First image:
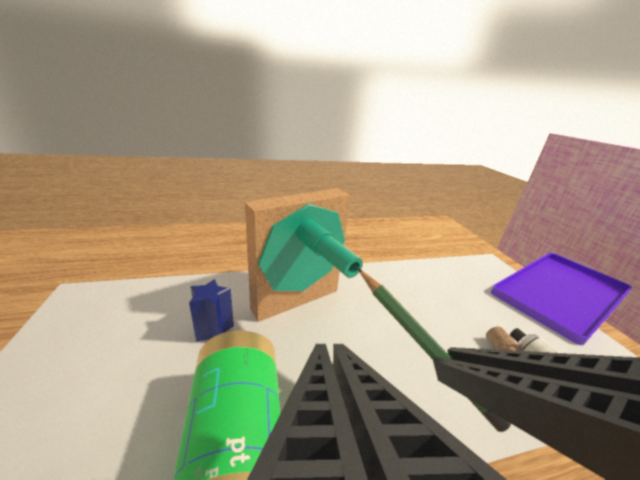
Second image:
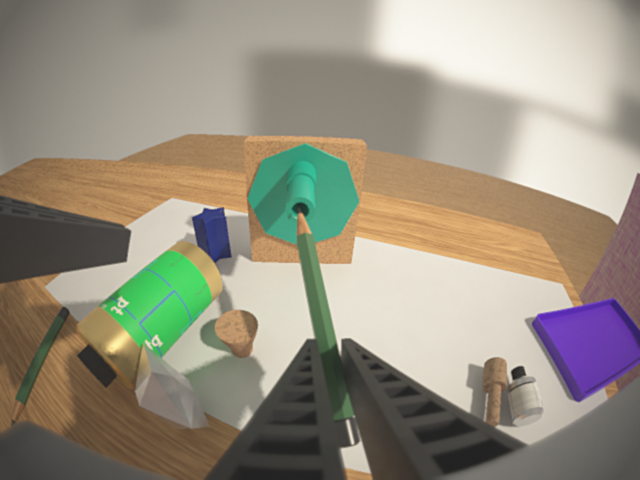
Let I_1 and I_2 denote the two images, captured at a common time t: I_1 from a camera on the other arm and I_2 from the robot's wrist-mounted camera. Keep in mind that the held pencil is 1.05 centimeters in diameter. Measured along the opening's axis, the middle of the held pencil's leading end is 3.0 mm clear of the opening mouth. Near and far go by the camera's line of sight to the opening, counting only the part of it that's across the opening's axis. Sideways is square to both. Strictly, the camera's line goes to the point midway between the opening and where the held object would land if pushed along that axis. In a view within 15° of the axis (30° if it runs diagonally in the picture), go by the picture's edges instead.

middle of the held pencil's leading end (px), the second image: (298, 208)
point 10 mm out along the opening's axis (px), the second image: (299, 218)
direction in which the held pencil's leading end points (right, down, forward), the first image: [-0.63, -0.69, 0.36]
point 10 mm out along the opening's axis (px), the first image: (362, 275)
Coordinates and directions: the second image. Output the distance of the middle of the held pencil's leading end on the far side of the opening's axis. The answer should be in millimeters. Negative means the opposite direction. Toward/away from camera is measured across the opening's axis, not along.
-3
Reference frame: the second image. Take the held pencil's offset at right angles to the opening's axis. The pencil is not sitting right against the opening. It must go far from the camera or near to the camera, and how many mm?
Far from the camera, by 3 mm.
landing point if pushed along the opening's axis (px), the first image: (353, 264)
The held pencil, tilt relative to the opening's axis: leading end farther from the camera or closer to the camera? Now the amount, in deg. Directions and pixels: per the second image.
22° closer
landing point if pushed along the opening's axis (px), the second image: (298, 205)
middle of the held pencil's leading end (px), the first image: (356, 266)
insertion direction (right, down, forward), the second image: [-0.04, -0.54, 0.84]
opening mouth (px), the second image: (300, 210)
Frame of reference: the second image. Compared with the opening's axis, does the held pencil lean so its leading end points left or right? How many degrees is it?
11° left
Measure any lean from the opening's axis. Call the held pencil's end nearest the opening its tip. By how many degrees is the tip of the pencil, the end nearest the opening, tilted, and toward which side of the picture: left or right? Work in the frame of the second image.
11° to the left
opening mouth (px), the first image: (354, 268)
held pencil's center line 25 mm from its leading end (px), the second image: (305, 242)
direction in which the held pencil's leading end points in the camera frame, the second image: [-0.19, -0.81, 0.55]
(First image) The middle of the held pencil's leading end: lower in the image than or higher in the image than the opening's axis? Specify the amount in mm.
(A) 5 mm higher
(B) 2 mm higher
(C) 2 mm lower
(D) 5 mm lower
B
